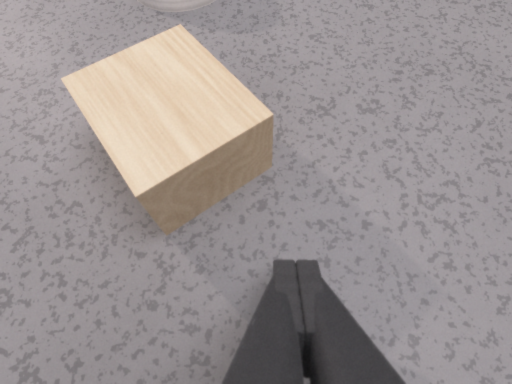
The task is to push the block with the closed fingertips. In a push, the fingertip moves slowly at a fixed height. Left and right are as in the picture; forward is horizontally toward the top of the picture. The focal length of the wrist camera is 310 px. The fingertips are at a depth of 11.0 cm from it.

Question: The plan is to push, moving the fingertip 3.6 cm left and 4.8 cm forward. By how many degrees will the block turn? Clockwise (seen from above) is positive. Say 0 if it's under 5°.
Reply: 0

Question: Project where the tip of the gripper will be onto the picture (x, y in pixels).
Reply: [204, 168]

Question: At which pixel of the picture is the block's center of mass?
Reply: [173, 125]
